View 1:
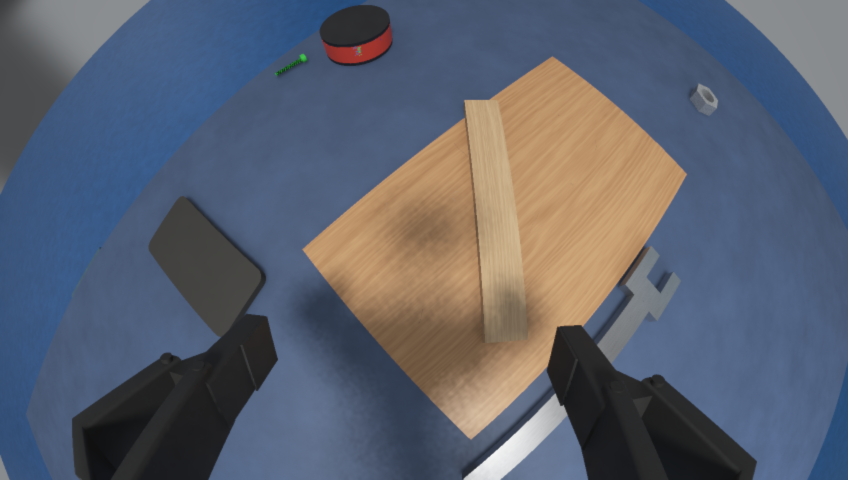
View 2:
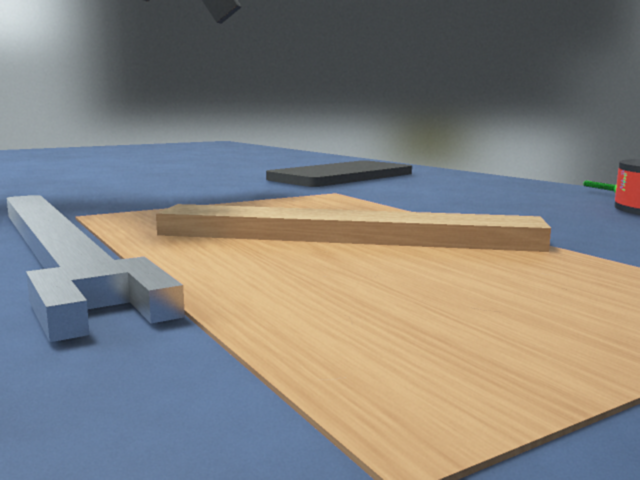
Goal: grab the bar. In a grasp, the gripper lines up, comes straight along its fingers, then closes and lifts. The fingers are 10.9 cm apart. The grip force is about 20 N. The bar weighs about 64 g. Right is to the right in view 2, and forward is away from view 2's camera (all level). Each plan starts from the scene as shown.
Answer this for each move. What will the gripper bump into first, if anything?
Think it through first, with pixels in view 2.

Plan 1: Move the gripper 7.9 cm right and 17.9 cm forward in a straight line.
Path of the gripper's tip: [197, 3] to [315, 31]
Height above the table: 14.4 cm to 14.4 cm
Nothing is in the way.
Answer: Nothing

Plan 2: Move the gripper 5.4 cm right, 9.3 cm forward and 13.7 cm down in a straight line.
Path of the gripper's tip: [197, 3] to [285, 184]
Height above the table: 14.4 cm to 0.7 cm
After 16.4 cm, a finger hits the phone at [290, 174].
Answer: The phone
